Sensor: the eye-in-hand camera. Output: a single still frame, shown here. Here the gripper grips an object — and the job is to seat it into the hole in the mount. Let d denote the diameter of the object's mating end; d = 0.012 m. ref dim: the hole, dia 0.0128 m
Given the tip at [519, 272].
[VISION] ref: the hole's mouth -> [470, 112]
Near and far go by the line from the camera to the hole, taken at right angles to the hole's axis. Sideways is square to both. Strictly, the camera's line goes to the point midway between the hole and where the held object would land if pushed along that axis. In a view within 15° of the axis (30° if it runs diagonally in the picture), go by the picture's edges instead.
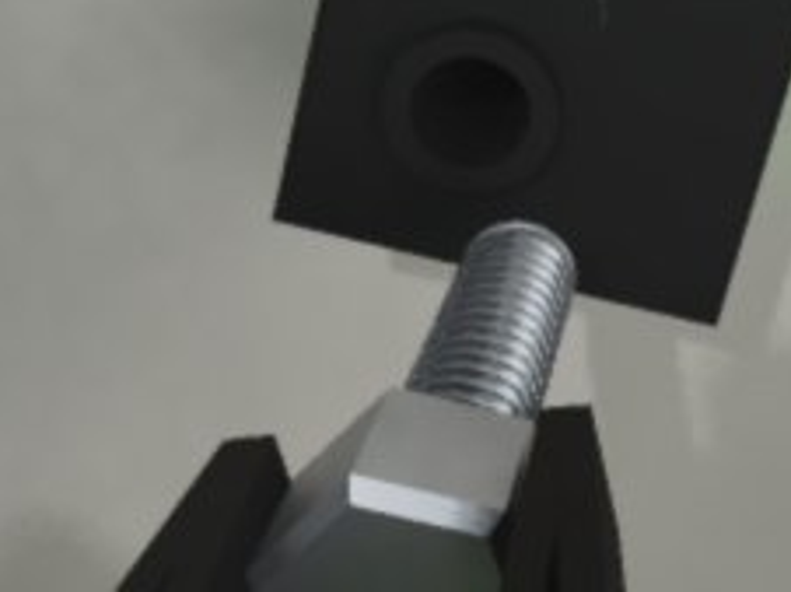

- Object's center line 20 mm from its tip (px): [471, 403]
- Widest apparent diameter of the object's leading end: 115 px
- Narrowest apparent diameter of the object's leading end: 104 px
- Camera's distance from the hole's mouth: 15.1 cm
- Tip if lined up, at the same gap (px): [446, 162]
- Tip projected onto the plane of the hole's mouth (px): [537, 216]

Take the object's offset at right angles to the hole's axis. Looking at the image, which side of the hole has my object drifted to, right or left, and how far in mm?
Right, 10.8 mm

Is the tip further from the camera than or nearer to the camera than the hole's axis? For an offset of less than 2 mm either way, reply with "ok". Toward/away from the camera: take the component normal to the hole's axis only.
Further

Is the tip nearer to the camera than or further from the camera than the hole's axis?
Further

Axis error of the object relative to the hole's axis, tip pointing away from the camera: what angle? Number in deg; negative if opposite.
2

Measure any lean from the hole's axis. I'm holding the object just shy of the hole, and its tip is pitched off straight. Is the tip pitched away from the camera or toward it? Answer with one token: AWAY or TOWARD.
AWAY
